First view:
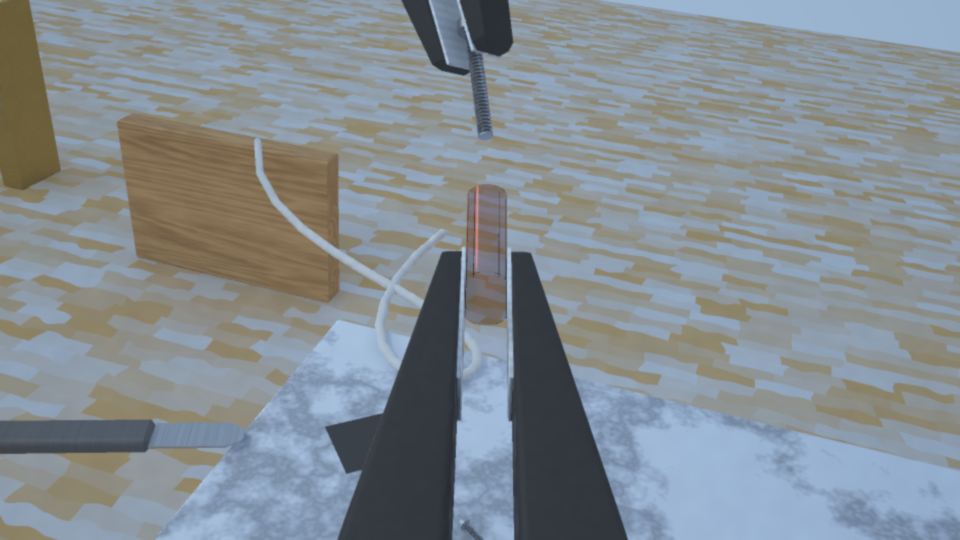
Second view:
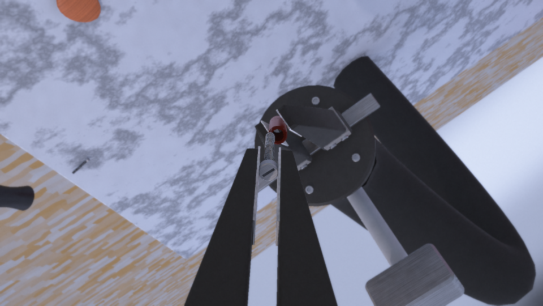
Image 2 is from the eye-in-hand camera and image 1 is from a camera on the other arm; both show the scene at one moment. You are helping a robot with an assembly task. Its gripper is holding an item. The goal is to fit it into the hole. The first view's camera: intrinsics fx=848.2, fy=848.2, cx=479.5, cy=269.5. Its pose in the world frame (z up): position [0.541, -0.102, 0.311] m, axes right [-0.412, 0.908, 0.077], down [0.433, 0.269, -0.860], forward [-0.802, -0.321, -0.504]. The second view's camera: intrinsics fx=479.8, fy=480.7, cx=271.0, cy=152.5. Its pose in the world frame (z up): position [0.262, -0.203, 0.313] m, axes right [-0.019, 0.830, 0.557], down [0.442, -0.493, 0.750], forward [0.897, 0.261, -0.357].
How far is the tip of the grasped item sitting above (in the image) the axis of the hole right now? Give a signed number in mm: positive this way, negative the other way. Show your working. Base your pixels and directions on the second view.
Tip at (270, 136), hole at (277, 135)
Gap along the axis ≈ 15.3 mm
Pushed straight in, it lands at (270, 128)
Its miss has a component of 7.3 px toward the top of the picture
Scale that way ≈ 2.73 px/mm
Offset = 7.3 / 2.73 = 2.7 mm
Final answer: 2.7
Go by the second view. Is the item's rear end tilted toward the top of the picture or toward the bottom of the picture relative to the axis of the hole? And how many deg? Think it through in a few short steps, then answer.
Tip at (270, 136)
20 mm back along its center line: (268, 163)
If it were straight, that would be at (268, 149)
The difference has a component of 13.9 px toward the bottom of the picture
At about 3.35 px/mm, that's 13.9 / 3.35 = 4.1 mm
Its rear end leans asin(4.1 / 20) = 12° that way, so its tip points toward the top of the picture
Final answer: down, 12°
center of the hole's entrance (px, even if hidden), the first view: (487, 193)
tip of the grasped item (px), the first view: (485, 136)
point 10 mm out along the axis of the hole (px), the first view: (487, 147)
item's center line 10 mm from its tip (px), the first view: (479, 90)
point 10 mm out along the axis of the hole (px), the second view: (277, 140)
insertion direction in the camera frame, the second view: [0.01, -0.23, 0.97]
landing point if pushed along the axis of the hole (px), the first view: (484, 205)
